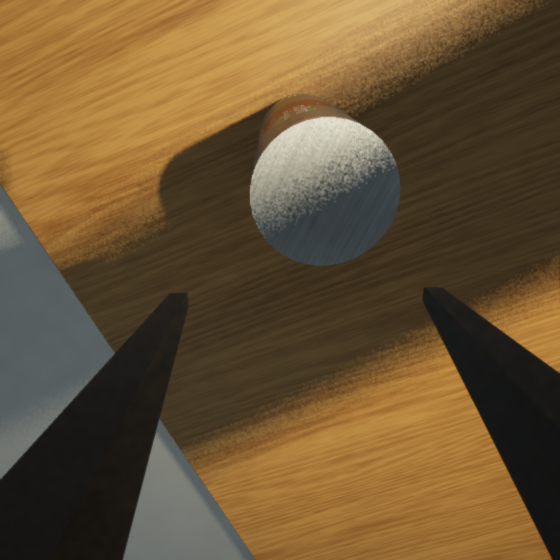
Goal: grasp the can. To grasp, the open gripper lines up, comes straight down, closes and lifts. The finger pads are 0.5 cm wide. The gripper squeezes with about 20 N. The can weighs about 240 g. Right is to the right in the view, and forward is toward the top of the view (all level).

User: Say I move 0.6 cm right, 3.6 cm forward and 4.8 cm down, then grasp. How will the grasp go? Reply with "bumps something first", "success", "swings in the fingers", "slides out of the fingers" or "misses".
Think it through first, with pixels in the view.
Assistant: Open fingertips: (216, 159) and (414, 155)
Their height above the table: 10.9 cm
Way in: clear.
The fingers overlap it by 2.5 cm from their tips.
Width at the pads: 5.1 cm
Once gripped, the pads press on it about 10° from head-on.
Weight: about 240 g
Center of mass: (310, 160), 0.9 cm horizontally from the middle of where it's gripped
The pads can hold that.
Answer: success

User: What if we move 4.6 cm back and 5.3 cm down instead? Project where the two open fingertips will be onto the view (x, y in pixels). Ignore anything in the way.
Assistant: (214, 332) and (376, 328)
